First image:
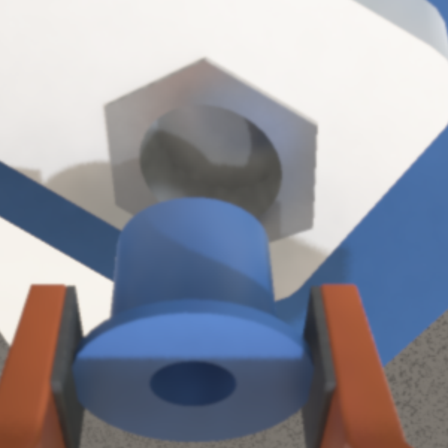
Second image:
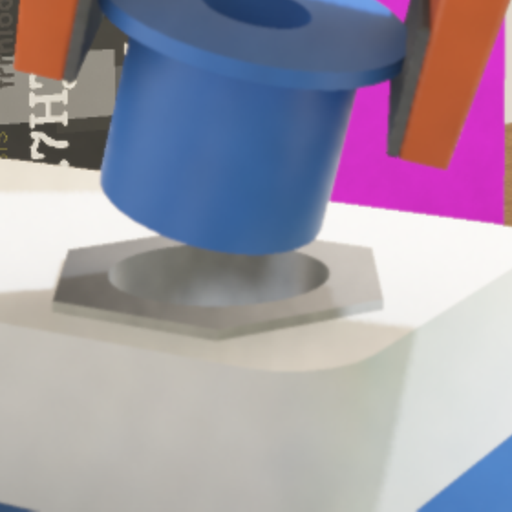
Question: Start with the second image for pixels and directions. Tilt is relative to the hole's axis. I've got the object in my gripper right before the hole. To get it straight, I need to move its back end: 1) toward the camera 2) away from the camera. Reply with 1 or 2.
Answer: 2

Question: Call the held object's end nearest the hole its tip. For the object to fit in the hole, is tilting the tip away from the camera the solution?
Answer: No

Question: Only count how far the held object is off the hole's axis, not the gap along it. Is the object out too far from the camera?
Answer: No

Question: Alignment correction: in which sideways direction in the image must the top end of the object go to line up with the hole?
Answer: Left

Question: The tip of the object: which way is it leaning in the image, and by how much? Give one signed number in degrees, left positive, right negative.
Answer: 12°

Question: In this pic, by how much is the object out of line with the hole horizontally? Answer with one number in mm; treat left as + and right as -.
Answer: +1 mm

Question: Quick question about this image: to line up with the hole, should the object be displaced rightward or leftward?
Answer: It should be displaced rightward.
